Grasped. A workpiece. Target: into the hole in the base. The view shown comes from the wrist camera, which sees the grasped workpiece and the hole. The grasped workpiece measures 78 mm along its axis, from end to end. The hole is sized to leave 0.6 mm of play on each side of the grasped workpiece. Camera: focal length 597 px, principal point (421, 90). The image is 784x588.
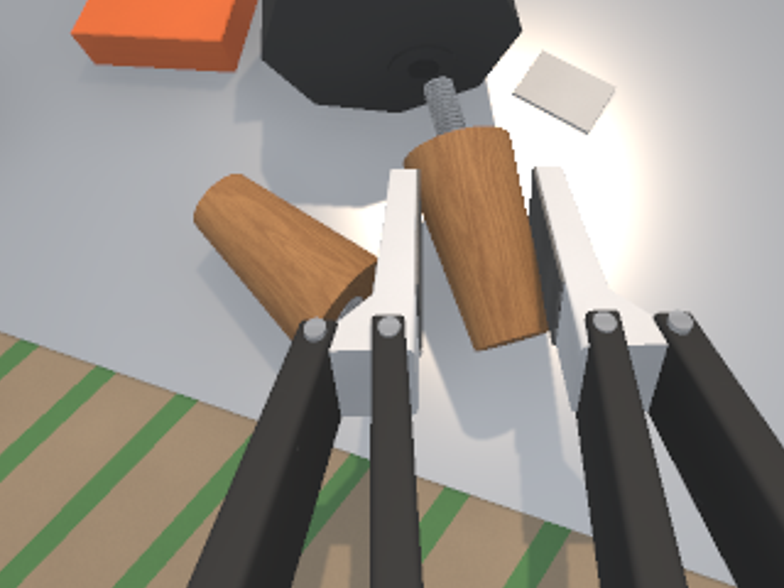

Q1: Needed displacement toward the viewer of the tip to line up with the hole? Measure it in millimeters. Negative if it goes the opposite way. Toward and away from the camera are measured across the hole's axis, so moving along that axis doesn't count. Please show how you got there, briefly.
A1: Tip at (437, 84), hole at (423, 69)
Gap along the axis ≈ 10.5 mm
Pushed straight in, it lands at (433, 58)
Its miss has a component of 9.1 px toward the viewer
Scale that way ≈ 1.75 px/mm
Offset = 9.1 / 1.75 = 5.2 mm
Final answer: -5.2
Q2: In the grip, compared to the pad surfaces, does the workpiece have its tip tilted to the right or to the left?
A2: left
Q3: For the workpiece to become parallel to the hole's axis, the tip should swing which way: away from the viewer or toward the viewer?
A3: away
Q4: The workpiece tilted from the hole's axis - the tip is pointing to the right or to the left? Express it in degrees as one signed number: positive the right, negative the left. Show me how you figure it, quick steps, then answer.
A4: Tip at (437, 84)
50 mm back along its center line: (482, 235)
If it were straight, that would be at (461, 234)
The difference has a component of 20.7 px to the right
At about 3.59 px/mm, that's 20.7 / 3.59 = 5.8 mm
Its back end leans asin(5.8 / 50) = 7° that way, so its tip points to the left
Final answer: -7
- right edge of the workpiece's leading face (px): (452, 81)
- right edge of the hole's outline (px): (439, 66)
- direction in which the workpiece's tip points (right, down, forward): [-0.24, -0.86, 0.45]
